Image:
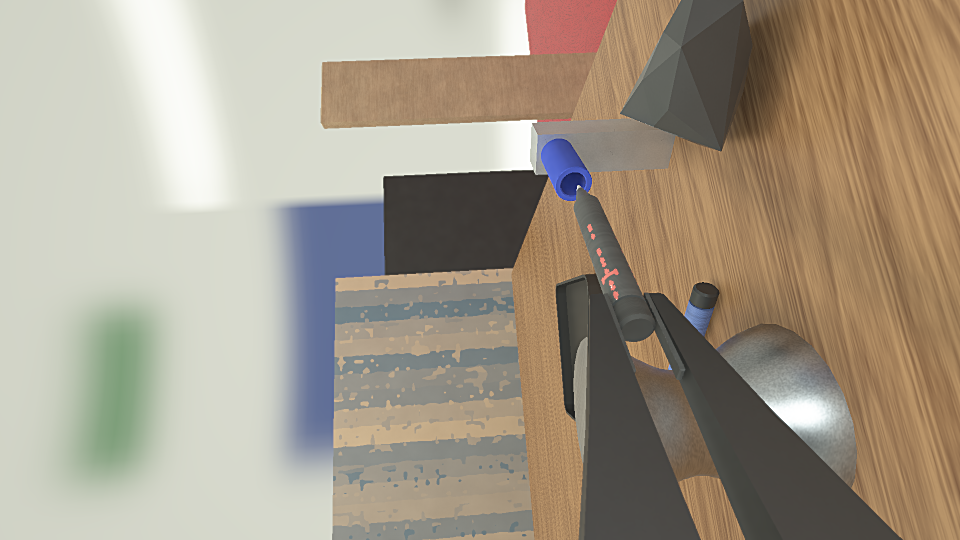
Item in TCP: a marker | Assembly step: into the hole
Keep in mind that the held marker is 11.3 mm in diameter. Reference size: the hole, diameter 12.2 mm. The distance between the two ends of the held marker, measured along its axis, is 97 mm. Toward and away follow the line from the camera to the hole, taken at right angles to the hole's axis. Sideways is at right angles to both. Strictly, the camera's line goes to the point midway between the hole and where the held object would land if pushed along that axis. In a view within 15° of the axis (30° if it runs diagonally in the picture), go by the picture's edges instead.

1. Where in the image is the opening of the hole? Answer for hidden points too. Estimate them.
(573, 184)

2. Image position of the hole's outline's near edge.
(568, 174)

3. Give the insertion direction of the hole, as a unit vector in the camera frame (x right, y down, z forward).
[-0.07, -0.58, 0.81]

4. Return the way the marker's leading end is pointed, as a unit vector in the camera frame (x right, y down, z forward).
[0.00, -0.58, 0.81]

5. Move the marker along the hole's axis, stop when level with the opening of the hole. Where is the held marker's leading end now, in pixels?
(573, 177)

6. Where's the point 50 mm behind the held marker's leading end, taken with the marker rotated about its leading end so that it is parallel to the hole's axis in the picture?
(610, 244)

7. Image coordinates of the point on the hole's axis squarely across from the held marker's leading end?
(578, 193)

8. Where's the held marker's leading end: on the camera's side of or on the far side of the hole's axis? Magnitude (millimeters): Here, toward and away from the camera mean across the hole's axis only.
Camera's side, 3 mm

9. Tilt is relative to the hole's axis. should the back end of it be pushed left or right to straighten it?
right

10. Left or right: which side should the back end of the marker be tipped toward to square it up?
Right
